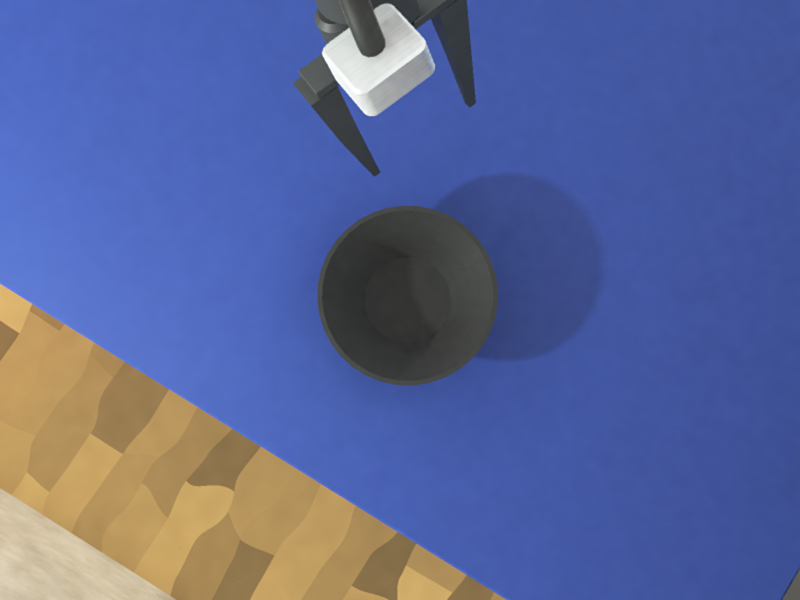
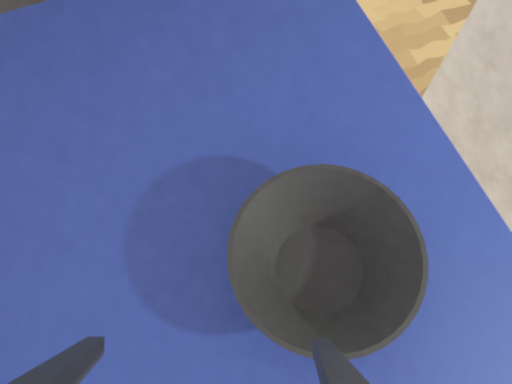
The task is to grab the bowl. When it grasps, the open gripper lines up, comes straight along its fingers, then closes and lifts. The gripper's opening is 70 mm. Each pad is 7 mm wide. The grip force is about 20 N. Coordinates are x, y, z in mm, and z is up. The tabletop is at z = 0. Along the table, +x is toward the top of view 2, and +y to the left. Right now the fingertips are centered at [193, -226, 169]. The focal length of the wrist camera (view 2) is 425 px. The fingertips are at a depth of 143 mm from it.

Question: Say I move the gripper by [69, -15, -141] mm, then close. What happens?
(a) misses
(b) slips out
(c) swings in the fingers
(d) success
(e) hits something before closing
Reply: c
